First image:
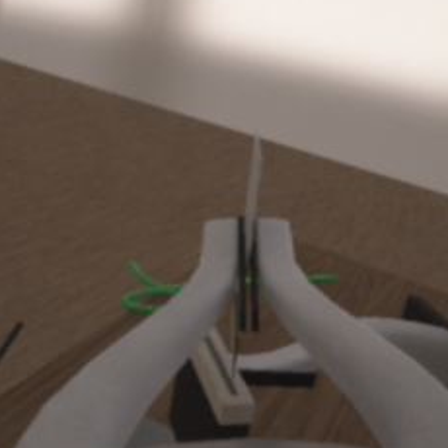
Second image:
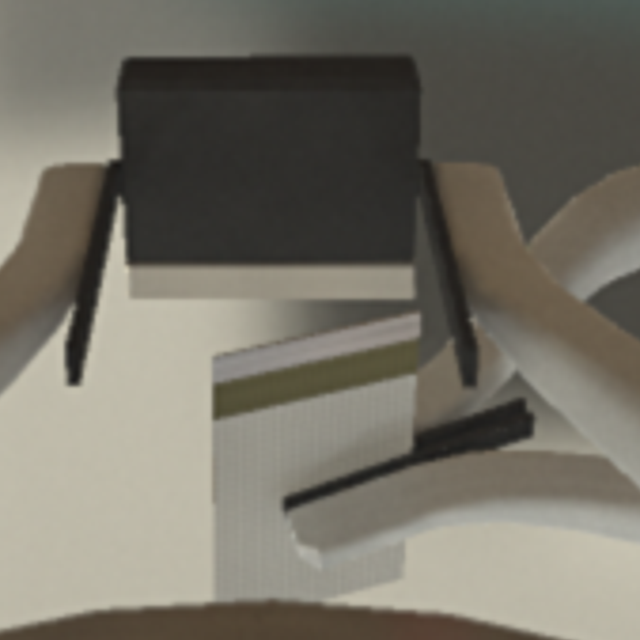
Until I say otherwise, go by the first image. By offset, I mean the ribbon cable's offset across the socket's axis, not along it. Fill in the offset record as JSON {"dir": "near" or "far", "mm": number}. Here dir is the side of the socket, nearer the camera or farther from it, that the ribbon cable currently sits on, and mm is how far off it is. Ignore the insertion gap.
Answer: {"dir": "near", "mm": 5.1}
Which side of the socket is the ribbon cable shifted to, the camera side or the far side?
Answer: The camera side, 5.1 mm.
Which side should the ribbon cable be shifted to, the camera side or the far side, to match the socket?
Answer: The far side, 5.1 mm.
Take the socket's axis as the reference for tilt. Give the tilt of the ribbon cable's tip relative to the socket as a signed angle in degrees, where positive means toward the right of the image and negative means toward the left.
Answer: +2°
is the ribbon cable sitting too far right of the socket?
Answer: yes
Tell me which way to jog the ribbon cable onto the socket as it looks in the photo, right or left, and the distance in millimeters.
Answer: Left, 3.1 millimeters
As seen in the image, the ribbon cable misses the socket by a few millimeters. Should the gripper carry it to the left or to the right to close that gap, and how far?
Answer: To the left, 3.1 mm
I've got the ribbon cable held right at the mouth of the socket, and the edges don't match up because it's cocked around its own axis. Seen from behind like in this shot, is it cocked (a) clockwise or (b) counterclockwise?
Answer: a
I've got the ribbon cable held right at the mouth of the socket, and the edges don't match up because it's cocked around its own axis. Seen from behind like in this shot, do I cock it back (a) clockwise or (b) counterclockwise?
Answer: b
